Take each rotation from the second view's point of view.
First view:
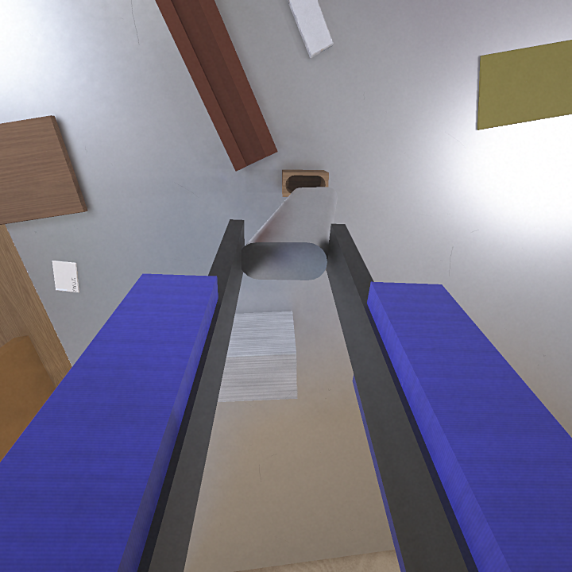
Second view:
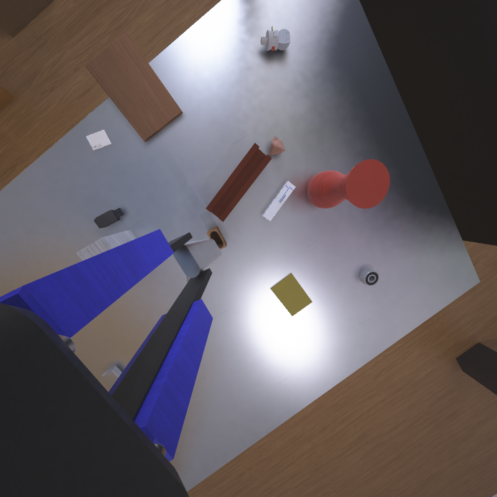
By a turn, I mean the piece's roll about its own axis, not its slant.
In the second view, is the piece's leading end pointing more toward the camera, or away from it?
away
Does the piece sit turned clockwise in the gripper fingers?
no
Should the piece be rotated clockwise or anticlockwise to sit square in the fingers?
clockwise
